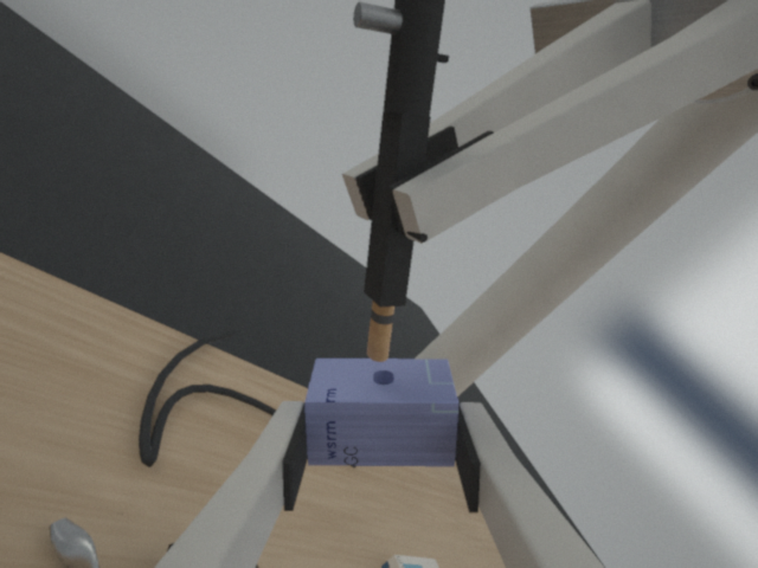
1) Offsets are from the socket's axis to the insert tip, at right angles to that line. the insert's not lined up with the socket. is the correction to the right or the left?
to the right
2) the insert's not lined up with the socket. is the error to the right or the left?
to the left
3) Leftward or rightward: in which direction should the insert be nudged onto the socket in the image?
Rightward
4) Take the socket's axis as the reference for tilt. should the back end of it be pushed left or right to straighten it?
left
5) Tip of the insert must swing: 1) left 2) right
2
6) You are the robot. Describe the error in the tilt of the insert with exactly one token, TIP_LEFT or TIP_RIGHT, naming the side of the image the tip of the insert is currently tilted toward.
TIP_LEFT
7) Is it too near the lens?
Yes
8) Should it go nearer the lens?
No
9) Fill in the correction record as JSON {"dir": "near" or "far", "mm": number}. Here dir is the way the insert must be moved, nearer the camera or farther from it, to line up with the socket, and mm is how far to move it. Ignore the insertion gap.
{"dir": "far", "mm": 1.1}
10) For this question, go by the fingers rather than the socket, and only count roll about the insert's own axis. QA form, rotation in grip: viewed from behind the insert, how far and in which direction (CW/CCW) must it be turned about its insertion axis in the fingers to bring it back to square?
10° CCW
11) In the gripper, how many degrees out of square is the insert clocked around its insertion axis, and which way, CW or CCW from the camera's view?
10° CW
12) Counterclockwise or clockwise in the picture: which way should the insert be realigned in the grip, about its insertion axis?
counterclockwise
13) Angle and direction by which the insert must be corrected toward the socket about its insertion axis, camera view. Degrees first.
24° clockwise
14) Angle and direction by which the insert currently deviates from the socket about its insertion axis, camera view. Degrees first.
24° counterclockwise
